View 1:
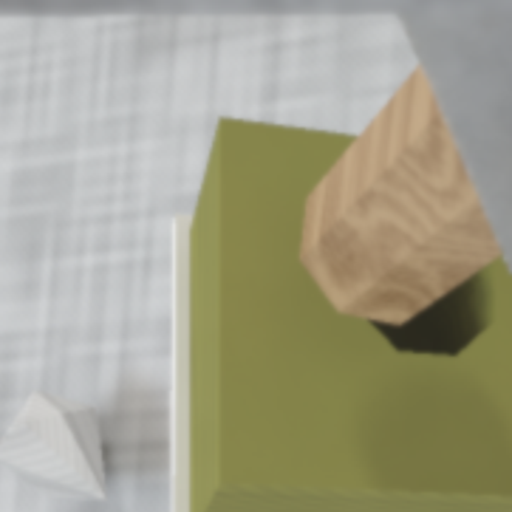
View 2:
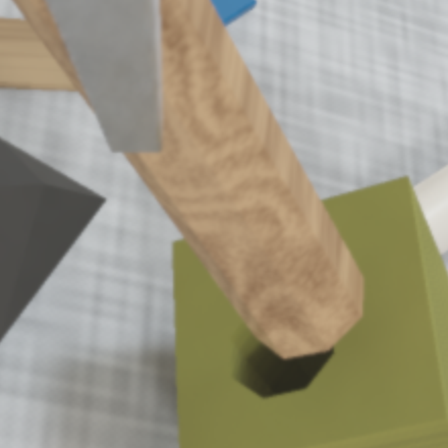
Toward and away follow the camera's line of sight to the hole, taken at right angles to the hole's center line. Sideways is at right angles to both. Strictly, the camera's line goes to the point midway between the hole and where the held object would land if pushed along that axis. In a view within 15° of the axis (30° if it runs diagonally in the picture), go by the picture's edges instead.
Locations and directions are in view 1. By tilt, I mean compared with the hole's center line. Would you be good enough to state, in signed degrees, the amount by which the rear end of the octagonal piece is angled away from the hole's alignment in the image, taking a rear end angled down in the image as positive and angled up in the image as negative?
+8°
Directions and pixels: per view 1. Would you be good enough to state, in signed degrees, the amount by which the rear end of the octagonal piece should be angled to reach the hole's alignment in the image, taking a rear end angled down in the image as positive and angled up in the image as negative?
-8°
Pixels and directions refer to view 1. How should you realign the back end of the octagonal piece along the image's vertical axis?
Tilt it up
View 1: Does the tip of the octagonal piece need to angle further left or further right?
Further right
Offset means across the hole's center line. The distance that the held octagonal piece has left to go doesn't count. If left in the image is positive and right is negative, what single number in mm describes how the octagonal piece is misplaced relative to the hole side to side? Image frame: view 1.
+8.0 mm
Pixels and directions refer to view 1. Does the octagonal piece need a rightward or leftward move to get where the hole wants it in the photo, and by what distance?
Rightward, 8.0 mm
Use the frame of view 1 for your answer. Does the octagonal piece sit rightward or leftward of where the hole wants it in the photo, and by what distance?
Leftward, 8.0 mm
